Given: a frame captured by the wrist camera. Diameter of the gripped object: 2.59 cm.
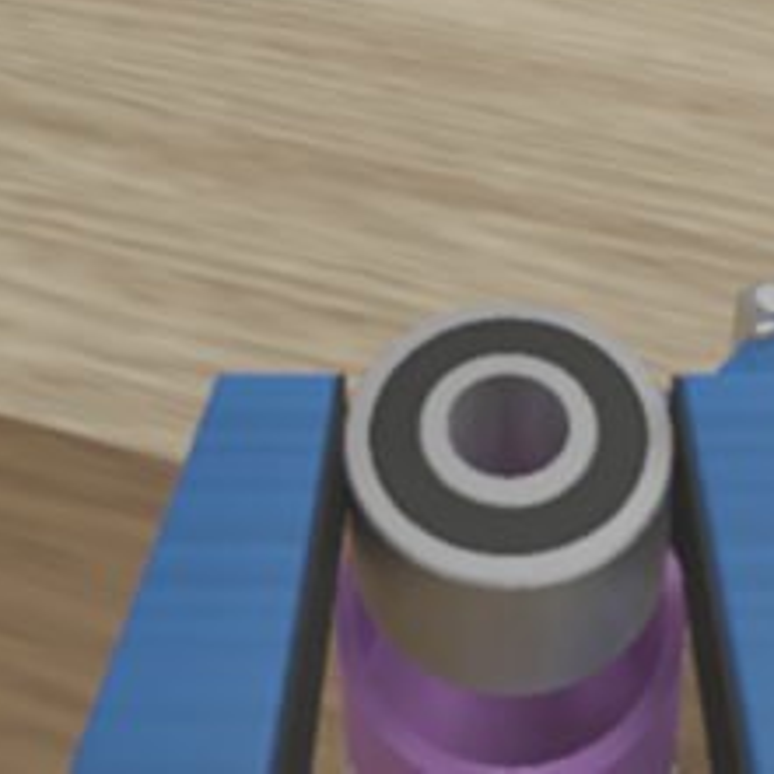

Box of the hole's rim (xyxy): [356, 459, 664, 767]
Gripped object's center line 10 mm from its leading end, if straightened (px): [508, 437]
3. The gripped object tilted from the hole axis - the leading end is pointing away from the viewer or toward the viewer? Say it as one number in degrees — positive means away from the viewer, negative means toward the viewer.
0
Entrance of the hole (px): [509, 594]
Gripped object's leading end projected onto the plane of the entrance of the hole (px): [509, 594]
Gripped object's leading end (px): [509, 527]
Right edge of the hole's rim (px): [664, 594]
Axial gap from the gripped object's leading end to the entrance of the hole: 8 mm
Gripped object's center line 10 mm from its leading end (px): [508, 437]
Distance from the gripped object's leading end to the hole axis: 0 mm
